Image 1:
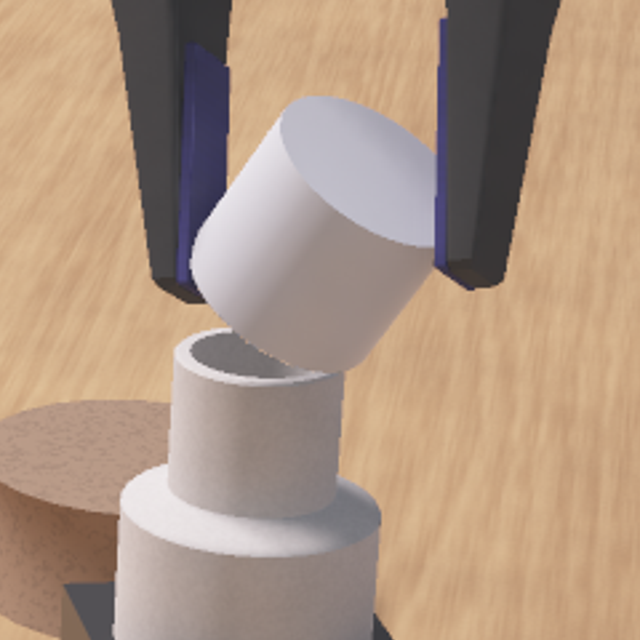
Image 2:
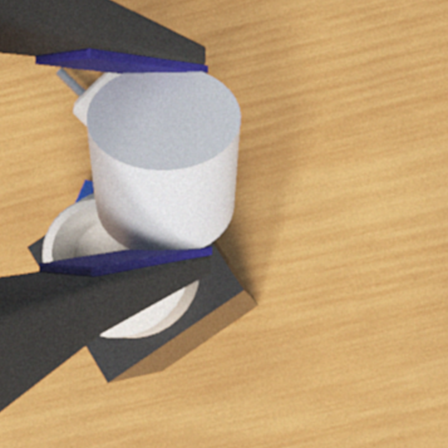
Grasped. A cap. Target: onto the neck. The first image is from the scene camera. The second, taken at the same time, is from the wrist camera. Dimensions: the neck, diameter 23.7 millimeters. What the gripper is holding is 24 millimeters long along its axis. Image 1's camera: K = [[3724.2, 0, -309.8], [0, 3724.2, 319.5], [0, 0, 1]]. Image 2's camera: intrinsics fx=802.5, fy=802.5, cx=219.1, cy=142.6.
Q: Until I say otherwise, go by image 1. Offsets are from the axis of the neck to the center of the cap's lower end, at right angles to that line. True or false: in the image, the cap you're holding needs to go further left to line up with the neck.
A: True
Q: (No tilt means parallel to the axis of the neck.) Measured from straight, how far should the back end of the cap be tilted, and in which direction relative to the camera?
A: 17°, away from the camera
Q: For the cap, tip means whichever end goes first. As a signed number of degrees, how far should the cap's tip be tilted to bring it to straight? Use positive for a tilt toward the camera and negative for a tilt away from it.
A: +17°
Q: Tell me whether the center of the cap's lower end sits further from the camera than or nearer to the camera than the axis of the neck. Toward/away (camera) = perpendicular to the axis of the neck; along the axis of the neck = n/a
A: nearer
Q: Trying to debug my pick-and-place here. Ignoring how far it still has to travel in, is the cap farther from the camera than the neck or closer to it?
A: Closer
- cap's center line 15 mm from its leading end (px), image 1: (338, 218)
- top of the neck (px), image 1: (260, 354)
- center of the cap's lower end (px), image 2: (165, 201)
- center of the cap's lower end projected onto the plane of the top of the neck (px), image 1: (272, 403)
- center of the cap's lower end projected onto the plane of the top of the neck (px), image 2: (176, 213)
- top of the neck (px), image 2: (94, 250)
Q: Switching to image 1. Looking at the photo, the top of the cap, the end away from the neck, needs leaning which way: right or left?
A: left
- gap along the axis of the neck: 15.1 mm
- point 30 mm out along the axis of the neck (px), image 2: (55, 232)
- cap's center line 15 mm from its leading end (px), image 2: (164, 149)
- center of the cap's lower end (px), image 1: (279, 297)
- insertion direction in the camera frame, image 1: [-0.01, 0.94, 0.33]
